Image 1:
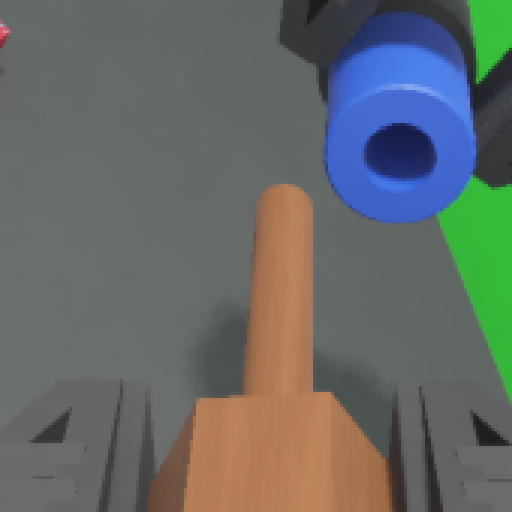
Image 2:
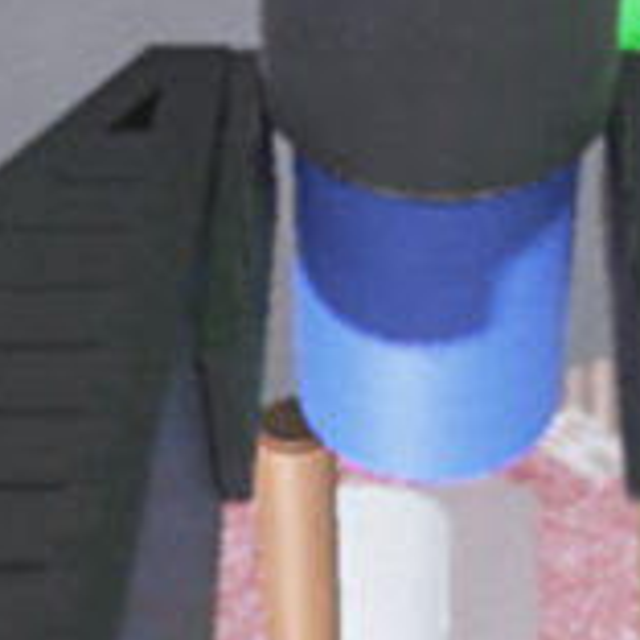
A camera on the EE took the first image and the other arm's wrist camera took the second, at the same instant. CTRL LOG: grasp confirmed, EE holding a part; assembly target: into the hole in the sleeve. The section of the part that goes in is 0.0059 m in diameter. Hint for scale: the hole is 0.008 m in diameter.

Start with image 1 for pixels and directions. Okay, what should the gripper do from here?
Swing the part's back end 2° left, pivoting on its tip. Shift the part 12 mm right and 1 mm closer to the camera. Then guide it straight in.
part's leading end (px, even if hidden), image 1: [284, 207]
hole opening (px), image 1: [399, 158]
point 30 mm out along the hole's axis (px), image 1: [403, 306]
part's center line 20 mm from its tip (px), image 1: [280, 307]
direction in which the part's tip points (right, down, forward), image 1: [0.01, -0.60, 0.80]
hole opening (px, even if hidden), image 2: [431, 386]
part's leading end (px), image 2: [293, 419]
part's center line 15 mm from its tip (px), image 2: [301, 570]
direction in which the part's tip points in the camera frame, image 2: [0.01, -0.83, -0.56]
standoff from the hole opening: 11 mm
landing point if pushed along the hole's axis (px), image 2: [289, 304]
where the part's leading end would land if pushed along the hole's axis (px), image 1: [289, 161]
